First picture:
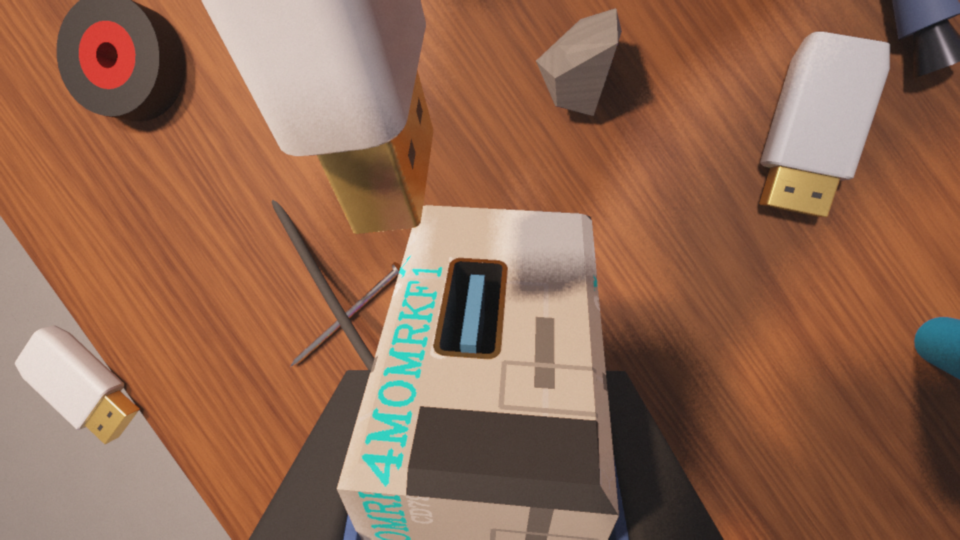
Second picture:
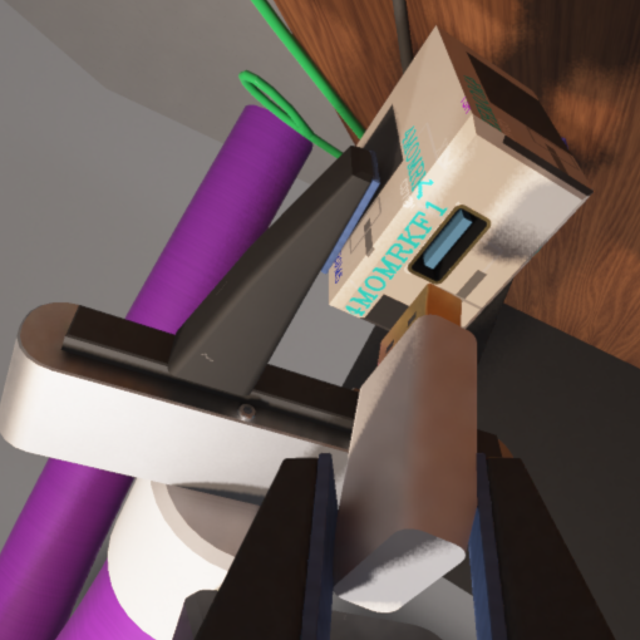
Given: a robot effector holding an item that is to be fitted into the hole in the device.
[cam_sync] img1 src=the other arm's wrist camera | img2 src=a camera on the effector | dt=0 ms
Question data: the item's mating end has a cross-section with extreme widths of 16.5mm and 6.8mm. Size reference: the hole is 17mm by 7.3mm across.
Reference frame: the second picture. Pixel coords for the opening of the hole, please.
(448, 246)
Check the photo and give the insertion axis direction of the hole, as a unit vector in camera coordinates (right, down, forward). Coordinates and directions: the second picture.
[-0.06, -0.65, 0.76]
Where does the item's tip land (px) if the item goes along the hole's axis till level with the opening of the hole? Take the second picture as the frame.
(407, 244)
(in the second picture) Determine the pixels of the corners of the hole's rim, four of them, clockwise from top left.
(459, 206), (489, 223), (438, 282), (409, 268)
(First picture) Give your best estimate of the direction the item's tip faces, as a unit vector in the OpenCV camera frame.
[0.16, 0.66, 0.74]
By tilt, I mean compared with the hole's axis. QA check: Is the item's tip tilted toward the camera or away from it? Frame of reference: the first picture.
The tip is tilted 3° away from the camera.
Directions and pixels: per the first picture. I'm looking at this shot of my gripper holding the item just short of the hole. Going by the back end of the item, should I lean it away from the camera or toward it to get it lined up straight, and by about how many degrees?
Away from the camera, 3°
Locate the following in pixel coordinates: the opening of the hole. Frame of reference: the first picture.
(473, 304)
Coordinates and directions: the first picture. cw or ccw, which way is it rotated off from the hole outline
ccw
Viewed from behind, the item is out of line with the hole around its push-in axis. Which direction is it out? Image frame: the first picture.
Counterclockwise
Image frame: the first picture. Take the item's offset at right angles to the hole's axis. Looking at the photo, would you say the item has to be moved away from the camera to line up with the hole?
Yes
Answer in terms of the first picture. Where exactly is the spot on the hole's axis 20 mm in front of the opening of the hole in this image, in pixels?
(470, 186)
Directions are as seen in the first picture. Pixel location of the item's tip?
(397, 178)
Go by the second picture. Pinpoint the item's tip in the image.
(420, 321)
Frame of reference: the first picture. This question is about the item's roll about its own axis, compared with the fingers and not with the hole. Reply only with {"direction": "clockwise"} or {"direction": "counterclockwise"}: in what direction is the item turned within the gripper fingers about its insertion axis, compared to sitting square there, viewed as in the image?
{"direction": "clockwise"}
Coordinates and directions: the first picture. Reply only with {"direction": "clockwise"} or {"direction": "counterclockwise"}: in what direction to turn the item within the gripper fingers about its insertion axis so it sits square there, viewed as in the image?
{"direction": "counterclockwise"}
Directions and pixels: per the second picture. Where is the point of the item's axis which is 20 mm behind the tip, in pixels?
(411, 407)
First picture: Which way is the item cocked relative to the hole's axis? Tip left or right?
right
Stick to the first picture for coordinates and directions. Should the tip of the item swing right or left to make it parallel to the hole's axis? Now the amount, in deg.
9° left
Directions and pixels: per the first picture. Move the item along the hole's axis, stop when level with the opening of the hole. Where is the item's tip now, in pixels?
(416, 321)
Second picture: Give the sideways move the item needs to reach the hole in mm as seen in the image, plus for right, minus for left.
+7.9 mm
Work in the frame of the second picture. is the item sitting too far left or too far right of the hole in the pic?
too far left
